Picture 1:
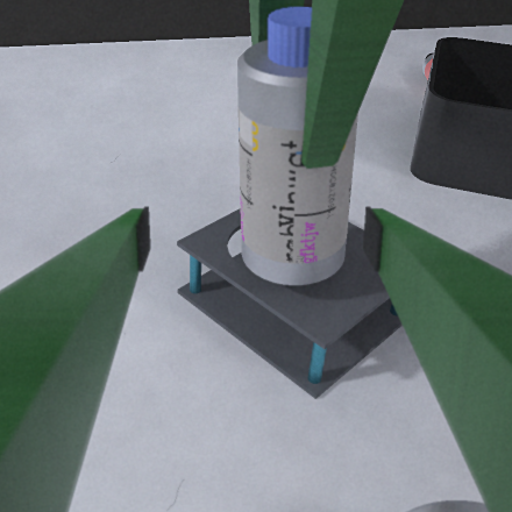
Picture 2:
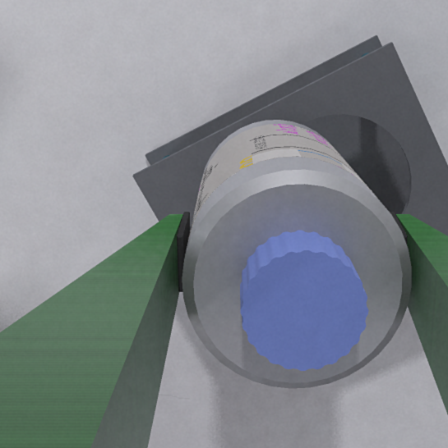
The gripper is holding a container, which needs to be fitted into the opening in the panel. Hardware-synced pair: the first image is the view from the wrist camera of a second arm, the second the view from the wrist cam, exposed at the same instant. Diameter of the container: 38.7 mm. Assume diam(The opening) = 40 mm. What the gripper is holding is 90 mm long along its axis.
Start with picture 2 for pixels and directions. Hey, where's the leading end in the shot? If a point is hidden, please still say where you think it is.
(274, 192)
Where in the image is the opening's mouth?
(338, 186)
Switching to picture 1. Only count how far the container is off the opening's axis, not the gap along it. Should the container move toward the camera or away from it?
away
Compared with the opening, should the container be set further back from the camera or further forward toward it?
Further back
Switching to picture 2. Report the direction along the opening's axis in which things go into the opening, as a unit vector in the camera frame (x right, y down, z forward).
[-0.01, -0.31, 0.95]
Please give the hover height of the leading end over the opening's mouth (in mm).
8.7 mm
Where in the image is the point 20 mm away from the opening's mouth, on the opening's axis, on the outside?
(346, 207)
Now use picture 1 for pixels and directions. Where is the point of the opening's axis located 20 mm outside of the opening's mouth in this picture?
(280, 205)
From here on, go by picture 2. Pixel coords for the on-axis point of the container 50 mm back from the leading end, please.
(287, 242)
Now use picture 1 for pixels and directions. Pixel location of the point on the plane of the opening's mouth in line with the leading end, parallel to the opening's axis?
(290, 273)
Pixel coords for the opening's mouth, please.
(276, 245)
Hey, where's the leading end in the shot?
(292, 255)
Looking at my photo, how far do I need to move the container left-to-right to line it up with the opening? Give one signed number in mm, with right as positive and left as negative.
-6.8 mm
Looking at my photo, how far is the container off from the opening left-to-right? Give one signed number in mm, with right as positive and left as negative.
+6.8 mm
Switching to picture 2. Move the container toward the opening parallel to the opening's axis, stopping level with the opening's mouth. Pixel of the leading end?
(273, 184)
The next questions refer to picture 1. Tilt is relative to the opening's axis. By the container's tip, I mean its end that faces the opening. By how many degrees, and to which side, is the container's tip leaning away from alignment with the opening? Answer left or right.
4 degrees, right
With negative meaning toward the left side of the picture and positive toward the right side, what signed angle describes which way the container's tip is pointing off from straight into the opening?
+4°
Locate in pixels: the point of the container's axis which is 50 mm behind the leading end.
(296, 137)
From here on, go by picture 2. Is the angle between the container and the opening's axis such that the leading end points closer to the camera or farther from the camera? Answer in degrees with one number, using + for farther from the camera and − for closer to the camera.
3
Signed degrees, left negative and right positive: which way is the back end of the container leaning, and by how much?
+2°
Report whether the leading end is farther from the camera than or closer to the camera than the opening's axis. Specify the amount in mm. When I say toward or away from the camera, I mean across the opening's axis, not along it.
Closer, 5.3 mm
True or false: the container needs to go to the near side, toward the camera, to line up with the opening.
False
